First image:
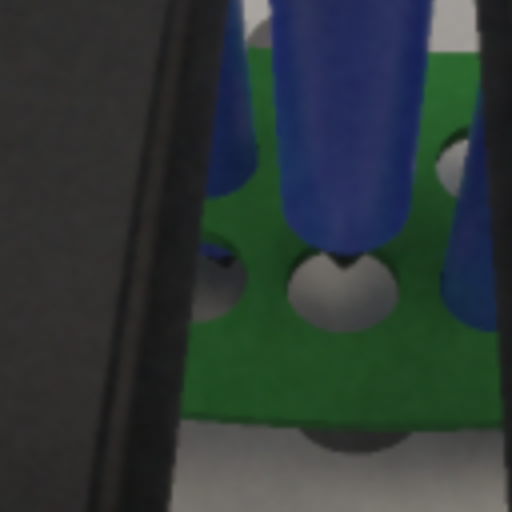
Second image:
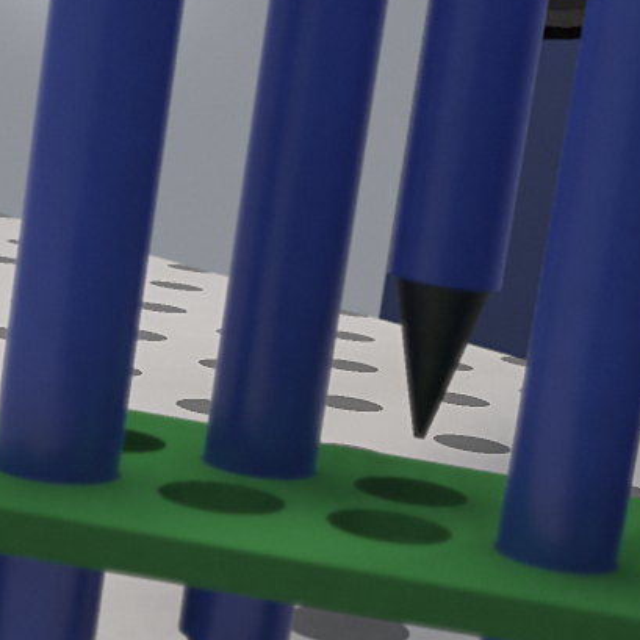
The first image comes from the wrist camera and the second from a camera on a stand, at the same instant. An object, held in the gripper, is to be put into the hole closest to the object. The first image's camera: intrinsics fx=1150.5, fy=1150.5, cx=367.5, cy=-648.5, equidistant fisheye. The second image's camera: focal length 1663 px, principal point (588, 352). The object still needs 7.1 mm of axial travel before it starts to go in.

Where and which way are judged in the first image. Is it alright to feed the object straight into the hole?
Yes. It's lined up and straight, so push it straight in.
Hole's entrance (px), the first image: (343, 284)
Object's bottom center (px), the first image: (344, 265)
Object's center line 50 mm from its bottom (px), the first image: (349, 70)
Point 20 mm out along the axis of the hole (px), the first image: (344, 226)
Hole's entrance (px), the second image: (411, 491)
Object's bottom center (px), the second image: (419, 437)
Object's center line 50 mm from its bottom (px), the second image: (481, 48)
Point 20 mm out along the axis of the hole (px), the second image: (435, 339)
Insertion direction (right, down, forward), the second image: [-0.17, 0.98, 0.13]
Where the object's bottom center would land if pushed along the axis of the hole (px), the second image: (410, 491)
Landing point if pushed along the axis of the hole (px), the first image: (343, 284)
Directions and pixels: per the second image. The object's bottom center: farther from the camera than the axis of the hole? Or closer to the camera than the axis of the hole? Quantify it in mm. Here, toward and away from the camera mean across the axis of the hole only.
0 mm
